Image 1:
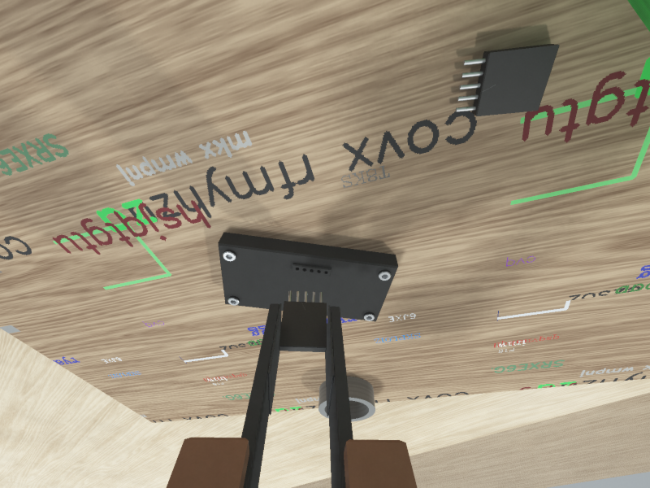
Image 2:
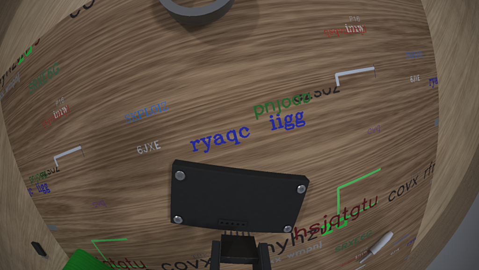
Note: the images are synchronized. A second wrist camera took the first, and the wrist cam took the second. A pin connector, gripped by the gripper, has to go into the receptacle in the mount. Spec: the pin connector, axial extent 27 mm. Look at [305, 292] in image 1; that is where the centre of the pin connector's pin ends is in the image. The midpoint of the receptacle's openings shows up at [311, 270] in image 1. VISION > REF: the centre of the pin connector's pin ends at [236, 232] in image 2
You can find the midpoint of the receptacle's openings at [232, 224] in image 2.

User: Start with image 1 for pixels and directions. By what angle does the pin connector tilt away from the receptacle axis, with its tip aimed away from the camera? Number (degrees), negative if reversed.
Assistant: -8

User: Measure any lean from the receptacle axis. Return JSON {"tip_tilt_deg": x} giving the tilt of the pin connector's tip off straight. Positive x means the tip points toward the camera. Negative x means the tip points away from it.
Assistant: {"tip_tilt_deg": 8}

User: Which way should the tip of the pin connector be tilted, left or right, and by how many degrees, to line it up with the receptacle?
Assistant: Right, 3 degrees

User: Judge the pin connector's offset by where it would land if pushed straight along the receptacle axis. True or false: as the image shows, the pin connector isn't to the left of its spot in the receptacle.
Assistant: False

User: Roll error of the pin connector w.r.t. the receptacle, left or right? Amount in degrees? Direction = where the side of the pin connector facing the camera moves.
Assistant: 3 degrees left

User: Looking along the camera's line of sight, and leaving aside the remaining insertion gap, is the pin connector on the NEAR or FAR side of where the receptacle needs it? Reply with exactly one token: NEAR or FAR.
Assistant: FAR
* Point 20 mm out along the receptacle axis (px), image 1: [308, 303]
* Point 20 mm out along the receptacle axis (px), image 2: [234, 245]
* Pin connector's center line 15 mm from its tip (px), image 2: [238, 247]
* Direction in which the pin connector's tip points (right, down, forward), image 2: [-0.06, -0.09, 0.99]
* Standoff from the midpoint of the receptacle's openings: 11 mm
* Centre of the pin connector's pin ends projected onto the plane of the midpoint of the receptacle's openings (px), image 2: [235, 220]
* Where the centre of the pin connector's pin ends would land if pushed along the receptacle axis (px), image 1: [308, 274]

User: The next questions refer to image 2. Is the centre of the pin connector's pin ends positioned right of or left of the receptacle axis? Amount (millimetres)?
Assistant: 2 mm right

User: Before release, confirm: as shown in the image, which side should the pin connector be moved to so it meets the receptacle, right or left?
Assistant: Left
